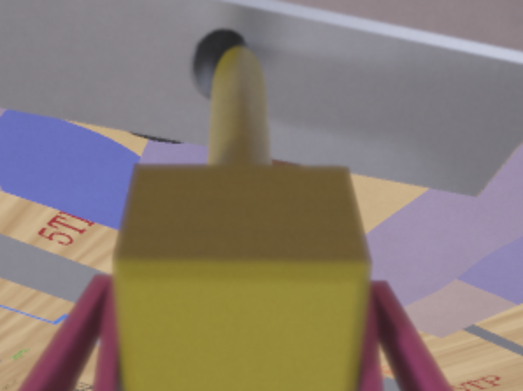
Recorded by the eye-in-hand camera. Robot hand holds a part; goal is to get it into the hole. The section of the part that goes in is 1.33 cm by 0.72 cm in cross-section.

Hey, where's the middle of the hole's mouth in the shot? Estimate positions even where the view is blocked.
(221, 67)

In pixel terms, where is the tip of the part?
(238, 96)

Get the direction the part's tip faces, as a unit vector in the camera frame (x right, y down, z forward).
[0.00, -0.61, 0.79]

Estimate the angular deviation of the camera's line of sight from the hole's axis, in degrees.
50°

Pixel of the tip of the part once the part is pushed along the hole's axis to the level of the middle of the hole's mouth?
(242, 69)

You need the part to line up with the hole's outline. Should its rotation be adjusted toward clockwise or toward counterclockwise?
It should be adjusted toward clockwise.

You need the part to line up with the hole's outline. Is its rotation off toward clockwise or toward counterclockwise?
It's off toward counterclockwise.

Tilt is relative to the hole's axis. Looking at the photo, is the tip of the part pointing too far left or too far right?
It's pointing too far left.

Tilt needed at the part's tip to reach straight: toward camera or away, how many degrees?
Toward, 31°

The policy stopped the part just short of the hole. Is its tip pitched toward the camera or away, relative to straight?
Its tip is pitched away from the camera.
